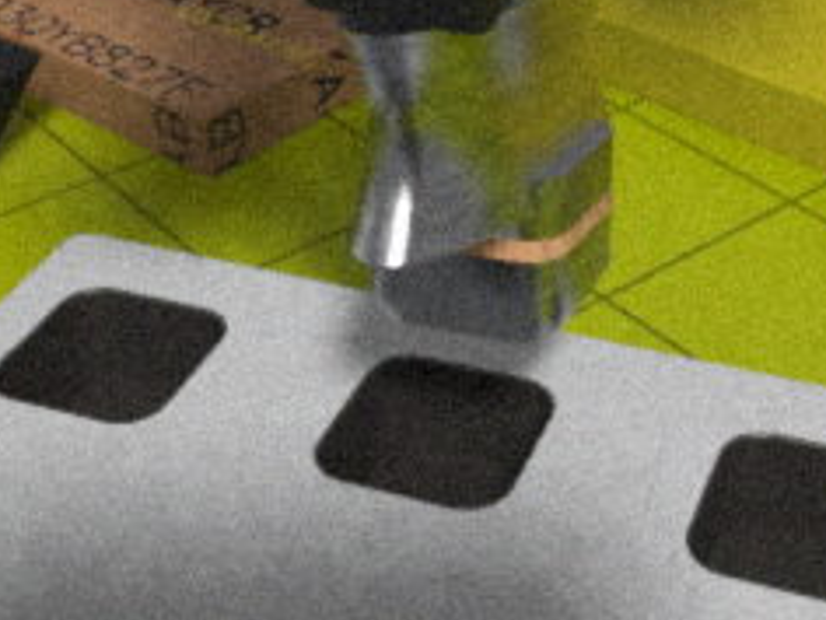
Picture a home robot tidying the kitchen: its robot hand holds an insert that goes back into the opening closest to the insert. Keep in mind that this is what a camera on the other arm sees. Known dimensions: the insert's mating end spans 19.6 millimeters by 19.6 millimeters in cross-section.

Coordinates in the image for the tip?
(492, 299)
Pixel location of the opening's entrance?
(436, 427)
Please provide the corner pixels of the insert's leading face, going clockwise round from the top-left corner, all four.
(377, 319), (447, 257), (602, 280), (543, 347)
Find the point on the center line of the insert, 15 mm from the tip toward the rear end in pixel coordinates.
(492, 152)
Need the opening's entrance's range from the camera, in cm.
17.3 cm
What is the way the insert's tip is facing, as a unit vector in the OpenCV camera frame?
[0.00, 0.92, 0.40]
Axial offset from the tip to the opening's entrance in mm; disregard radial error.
19.5 mm
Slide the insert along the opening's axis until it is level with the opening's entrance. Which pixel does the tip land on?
(497, 450)
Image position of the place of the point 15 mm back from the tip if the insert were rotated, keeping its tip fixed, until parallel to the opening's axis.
(488, 167)
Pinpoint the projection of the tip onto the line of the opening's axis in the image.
(427, 278)
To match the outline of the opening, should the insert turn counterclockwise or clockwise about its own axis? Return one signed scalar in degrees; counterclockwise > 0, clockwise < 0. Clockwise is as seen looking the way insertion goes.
0.7
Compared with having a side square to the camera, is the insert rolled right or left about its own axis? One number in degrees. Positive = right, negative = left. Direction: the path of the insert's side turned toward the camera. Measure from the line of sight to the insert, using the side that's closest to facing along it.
-22.1
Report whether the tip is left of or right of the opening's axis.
Right
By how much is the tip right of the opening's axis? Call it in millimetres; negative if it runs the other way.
6.3
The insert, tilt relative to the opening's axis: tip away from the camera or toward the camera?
Toward
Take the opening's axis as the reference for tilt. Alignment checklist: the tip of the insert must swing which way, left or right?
right
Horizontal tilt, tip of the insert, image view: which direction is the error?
Left
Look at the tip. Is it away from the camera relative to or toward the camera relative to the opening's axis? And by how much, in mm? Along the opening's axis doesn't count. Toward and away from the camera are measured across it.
4.1 mm toward
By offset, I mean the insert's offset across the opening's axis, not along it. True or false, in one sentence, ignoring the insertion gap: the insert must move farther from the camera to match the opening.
True, it must move farther from the camera.
